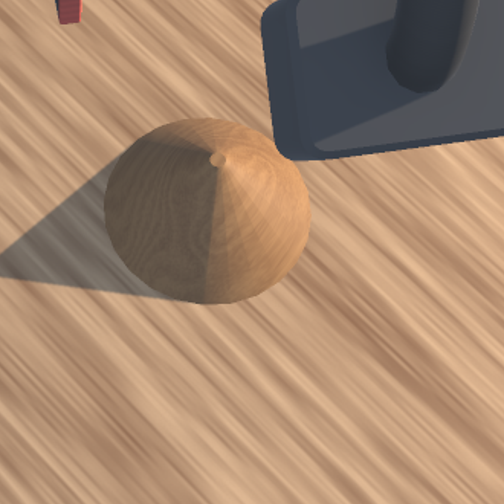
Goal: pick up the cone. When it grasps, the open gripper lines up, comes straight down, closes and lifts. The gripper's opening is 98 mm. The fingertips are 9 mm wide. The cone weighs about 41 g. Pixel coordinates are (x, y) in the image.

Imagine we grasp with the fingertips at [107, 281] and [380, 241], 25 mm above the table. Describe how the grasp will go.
The fingers miss it, and close on air.
